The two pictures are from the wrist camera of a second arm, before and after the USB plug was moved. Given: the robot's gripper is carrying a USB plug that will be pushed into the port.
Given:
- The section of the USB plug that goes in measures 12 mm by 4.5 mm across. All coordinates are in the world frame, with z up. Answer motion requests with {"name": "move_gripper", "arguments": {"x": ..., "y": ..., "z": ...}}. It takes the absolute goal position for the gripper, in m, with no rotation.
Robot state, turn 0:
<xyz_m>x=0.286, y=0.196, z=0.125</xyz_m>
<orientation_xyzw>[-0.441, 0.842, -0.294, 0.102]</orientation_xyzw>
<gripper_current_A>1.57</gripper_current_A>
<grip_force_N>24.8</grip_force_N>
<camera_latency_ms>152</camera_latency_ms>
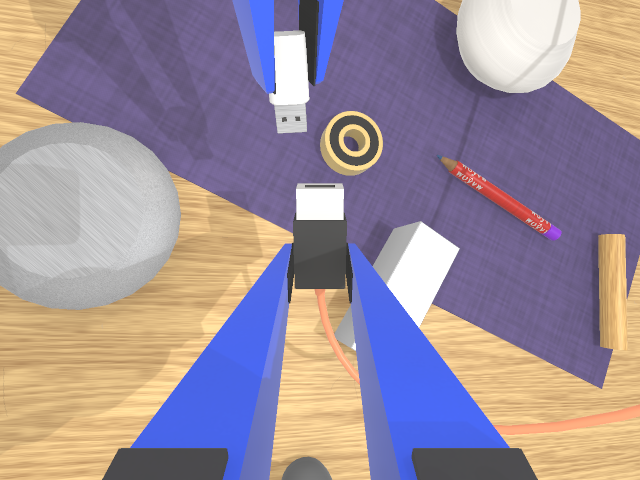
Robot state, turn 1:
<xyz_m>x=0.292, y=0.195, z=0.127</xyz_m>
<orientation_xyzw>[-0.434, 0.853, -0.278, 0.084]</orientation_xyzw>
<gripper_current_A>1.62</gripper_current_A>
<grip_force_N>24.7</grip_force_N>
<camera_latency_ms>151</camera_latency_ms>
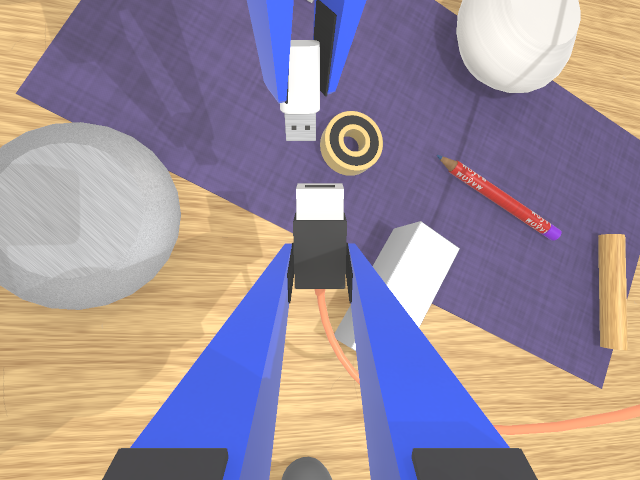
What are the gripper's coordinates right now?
x=0.292, y=0.195, z=0.127
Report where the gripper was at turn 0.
x=0.286, y=0.196, z=0.125
